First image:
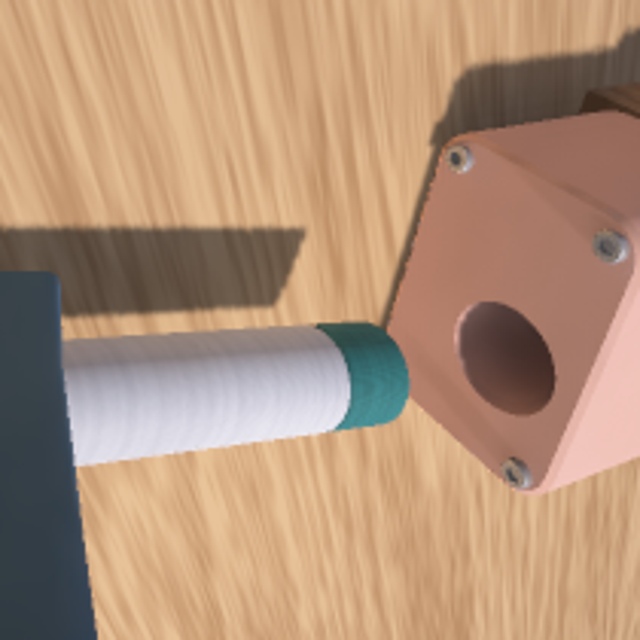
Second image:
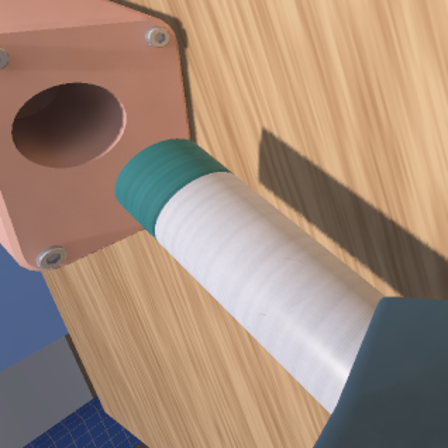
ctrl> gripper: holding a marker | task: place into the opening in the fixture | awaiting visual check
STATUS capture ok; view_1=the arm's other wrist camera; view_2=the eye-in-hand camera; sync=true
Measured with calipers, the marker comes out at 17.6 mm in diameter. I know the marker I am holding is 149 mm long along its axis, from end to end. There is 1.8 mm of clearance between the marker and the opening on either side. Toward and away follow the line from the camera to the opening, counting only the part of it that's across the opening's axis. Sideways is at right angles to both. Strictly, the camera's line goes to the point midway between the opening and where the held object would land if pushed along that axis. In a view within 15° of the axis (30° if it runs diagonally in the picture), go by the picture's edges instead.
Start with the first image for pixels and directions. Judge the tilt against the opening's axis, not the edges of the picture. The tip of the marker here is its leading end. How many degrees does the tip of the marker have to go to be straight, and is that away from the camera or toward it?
8.3°, toward the camera
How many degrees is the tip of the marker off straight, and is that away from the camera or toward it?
8.3°, away from the camera
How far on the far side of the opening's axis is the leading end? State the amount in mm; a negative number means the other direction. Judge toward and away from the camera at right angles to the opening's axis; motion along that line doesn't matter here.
0.6
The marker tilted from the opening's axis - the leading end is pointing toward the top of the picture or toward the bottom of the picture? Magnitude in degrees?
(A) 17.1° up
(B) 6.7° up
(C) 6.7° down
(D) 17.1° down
C
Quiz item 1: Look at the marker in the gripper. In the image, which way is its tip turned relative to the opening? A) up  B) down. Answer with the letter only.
B
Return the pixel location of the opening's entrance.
(502, 357)
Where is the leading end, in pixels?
(371, 371)
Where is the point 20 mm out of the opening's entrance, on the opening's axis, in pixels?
(423, 381)
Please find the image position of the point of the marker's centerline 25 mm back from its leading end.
(264, 382)
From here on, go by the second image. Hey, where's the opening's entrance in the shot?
(74, 125)
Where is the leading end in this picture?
(160, 172)
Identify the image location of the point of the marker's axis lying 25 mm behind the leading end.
(234, 238)
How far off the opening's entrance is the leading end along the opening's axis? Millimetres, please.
29.6 mm
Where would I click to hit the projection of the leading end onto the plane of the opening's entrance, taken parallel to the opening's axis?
(93, 128)
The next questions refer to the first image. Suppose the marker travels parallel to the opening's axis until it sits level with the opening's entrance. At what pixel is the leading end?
(490, 337)
